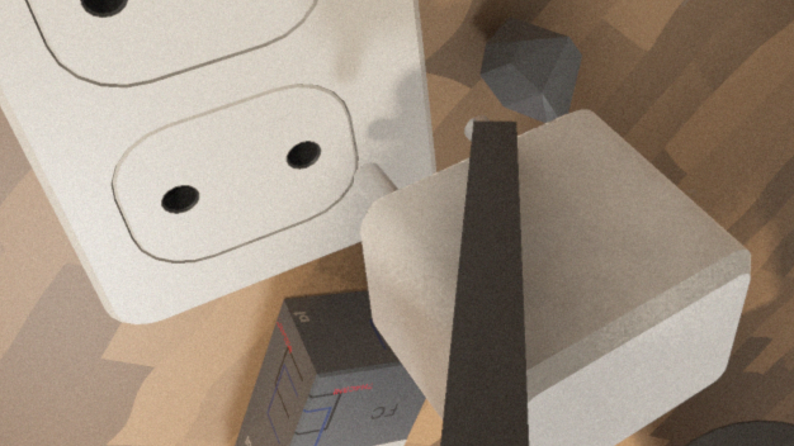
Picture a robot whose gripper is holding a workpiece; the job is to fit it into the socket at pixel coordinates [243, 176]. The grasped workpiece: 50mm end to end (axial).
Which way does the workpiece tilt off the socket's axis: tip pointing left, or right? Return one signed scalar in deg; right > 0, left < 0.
-6.4

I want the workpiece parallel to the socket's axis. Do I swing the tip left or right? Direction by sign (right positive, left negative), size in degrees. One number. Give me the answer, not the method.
6.4

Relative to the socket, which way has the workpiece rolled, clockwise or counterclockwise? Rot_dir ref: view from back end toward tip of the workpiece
Clockwise

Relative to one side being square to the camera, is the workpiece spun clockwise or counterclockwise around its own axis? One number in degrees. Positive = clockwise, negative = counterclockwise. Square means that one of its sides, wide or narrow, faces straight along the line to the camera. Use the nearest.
26.6

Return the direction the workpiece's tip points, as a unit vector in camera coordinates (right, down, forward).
[-0.56, -0.57, 0.61]

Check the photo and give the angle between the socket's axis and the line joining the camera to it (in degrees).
44.0 degrees

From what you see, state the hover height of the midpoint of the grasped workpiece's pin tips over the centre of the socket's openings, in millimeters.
9 mm

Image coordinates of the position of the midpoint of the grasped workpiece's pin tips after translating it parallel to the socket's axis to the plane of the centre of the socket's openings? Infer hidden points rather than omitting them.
(397, 111)
